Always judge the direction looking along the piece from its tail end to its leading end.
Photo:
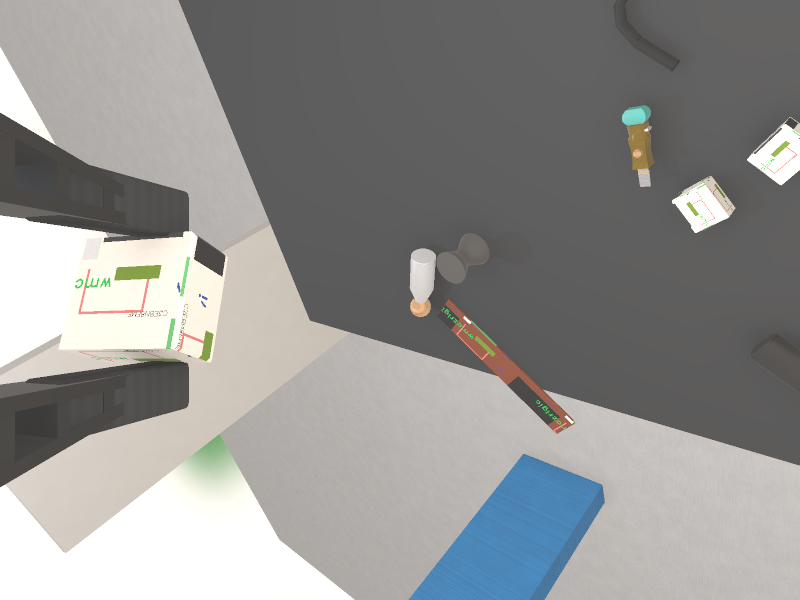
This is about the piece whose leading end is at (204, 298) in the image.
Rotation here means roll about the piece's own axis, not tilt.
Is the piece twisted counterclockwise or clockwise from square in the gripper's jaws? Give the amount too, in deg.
Counterclockwise, 18°

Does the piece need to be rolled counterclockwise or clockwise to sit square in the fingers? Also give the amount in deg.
Clockwise, 18°

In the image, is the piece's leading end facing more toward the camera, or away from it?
Toward
